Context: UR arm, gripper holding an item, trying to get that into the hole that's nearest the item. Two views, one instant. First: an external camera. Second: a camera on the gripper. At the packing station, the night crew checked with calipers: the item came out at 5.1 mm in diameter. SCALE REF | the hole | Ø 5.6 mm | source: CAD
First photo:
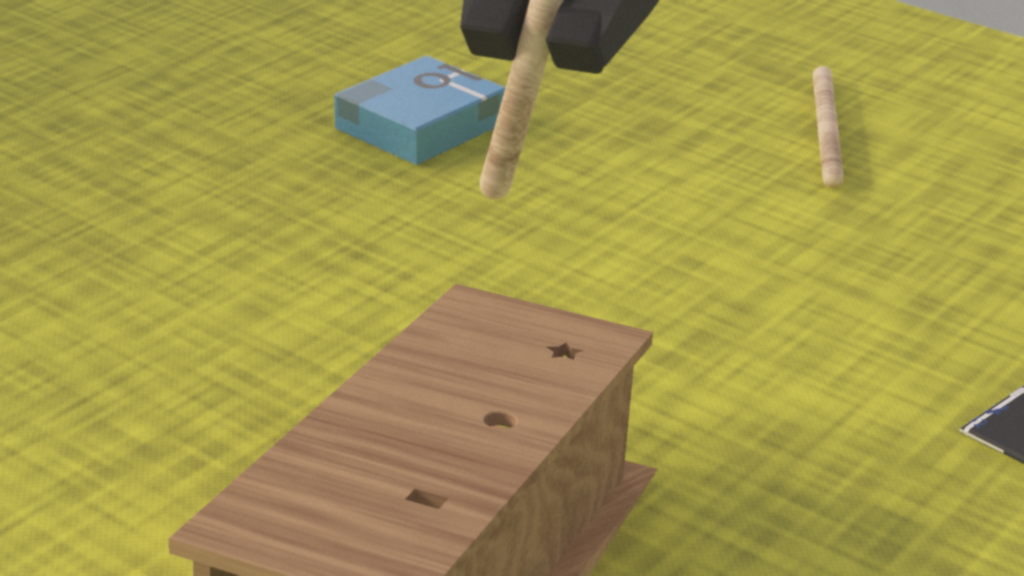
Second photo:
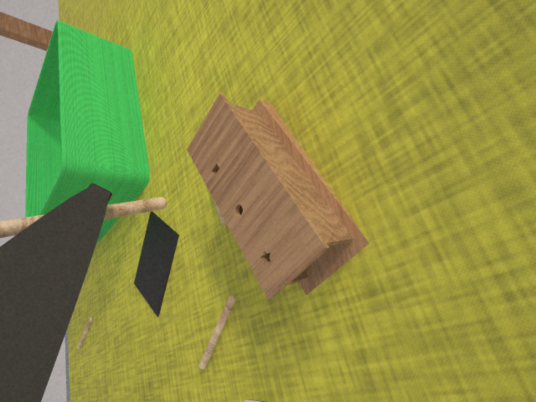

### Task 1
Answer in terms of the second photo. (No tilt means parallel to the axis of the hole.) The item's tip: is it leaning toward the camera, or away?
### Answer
toward
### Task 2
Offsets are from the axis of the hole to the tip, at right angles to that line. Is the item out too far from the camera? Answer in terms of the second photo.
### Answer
No
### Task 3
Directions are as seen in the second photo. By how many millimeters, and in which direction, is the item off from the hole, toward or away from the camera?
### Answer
1.2 mm toward the camera
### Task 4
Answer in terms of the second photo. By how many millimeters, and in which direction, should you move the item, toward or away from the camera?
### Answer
1.2 mm away from the camera
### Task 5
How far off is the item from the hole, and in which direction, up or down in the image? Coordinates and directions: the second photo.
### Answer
3.5 mm up
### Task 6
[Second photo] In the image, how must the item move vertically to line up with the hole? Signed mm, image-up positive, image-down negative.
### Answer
-3.5 mm
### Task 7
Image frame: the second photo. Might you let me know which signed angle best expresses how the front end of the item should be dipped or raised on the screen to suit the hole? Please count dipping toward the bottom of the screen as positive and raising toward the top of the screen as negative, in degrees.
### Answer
+9°
